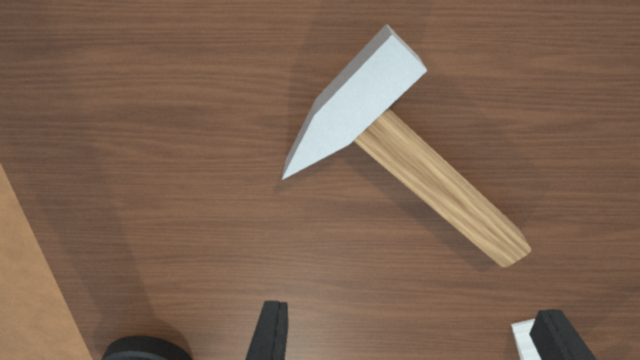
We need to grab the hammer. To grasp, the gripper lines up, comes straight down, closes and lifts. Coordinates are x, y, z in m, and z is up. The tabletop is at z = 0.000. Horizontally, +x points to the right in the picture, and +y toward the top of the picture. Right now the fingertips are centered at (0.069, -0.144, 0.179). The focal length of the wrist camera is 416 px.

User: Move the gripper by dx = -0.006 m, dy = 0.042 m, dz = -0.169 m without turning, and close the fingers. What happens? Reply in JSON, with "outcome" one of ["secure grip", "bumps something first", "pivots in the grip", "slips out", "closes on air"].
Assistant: {"outcome": "closes on air"}

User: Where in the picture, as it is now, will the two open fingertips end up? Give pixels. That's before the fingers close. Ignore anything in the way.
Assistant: (303, 12) and (416, 14)

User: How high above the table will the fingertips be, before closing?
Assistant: 0.009 m

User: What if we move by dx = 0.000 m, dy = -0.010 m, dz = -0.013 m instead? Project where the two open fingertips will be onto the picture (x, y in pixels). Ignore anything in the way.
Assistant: (293, 301) and (504, 308)
